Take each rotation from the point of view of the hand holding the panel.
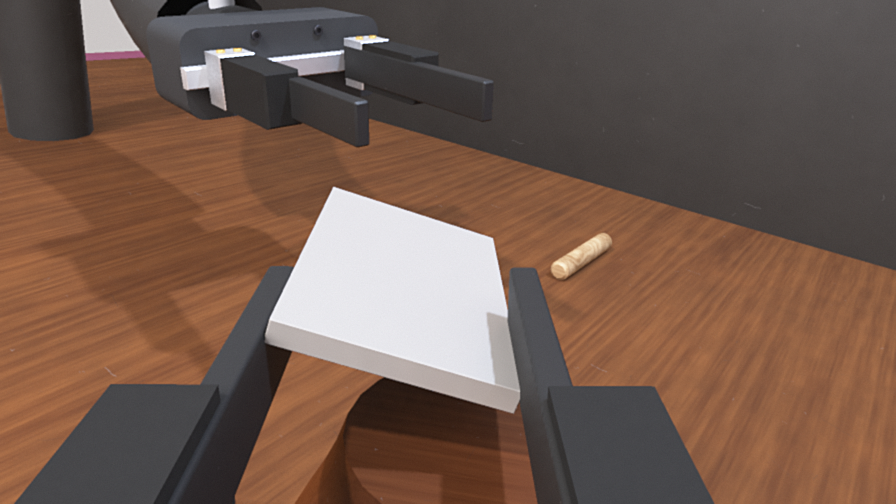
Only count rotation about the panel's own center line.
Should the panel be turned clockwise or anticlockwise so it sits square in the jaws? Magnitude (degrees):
19° anticlockwise
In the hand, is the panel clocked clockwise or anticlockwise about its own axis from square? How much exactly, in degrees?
19° clockwise
